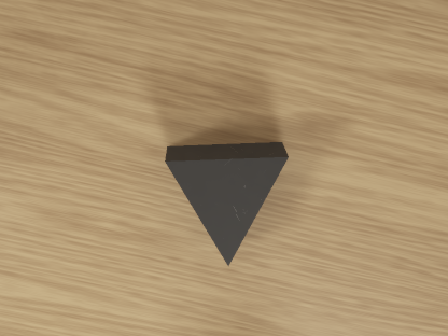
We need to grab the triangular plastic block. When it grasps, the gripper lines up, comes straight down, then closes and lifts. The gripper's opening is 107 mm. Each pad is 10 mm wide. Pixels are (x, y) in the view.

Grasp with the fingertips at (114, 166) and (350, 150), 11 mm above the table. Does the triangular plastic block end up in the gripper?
Yes
